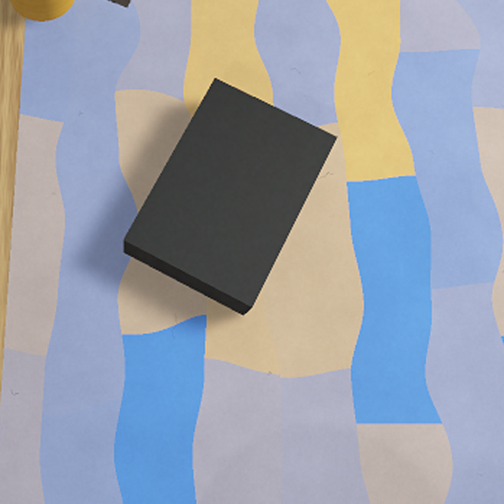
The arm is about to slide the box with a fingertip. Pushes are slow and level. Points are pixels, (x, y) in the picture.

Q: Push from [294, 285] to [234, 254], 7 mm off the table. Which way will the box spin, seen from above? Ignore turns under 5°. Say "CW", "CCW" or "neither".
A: CW
